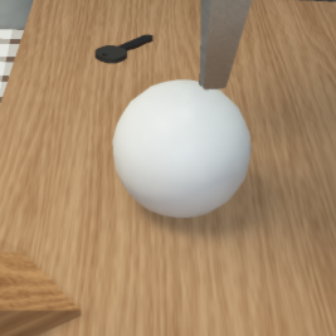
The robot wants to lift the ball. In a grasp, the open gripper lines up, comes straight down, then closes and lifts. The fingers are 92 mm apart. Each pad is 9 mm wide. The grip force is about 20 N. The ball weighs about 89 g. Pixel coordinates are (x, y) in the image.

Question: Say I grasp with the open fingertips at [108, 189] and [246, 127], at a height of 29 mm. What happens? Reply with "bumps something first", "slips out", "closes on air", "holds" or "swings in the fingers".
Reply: holds
